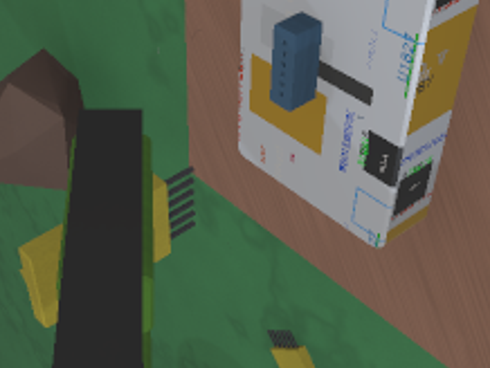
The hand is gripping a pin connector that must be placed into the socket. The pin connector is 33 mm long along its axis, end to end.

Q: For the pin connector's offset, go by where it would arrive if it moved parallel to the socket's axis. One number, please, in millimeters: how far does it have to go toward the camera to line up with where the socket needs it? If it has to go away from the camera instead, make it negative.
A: -16 mm
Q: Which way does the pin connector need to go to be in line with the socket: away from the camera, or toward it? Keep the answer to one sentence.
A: It needs to go away from the camera.
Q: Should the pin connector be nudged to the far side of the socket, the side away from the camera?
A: Yes
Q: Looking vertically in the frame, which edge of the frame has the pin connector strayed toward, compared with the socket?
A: The bottom edge
